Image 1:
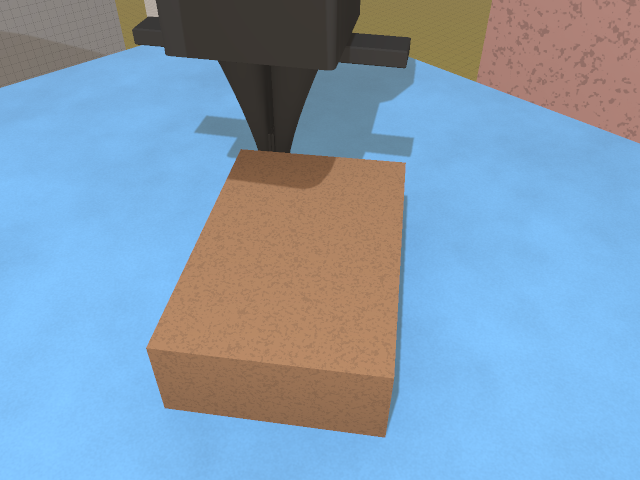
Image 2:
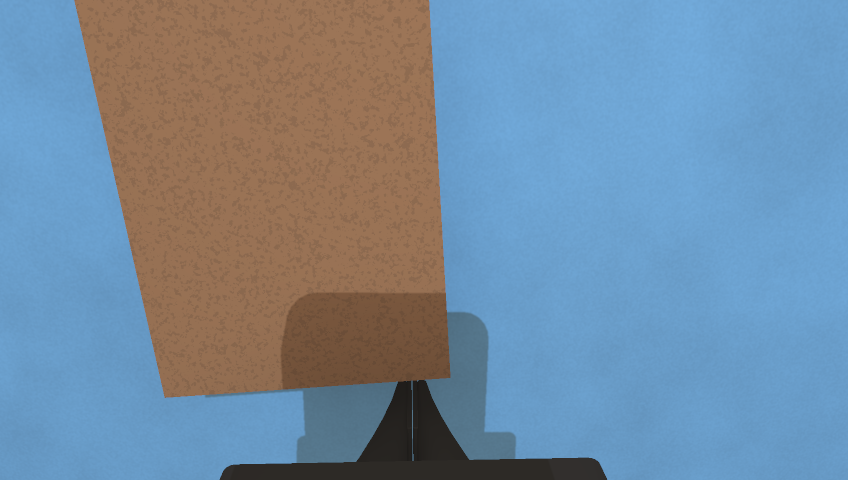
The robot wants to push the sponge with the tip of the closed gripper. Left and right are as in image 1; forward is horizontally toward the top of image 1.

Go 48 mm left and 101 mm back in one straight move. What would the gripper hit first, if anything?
The sponge
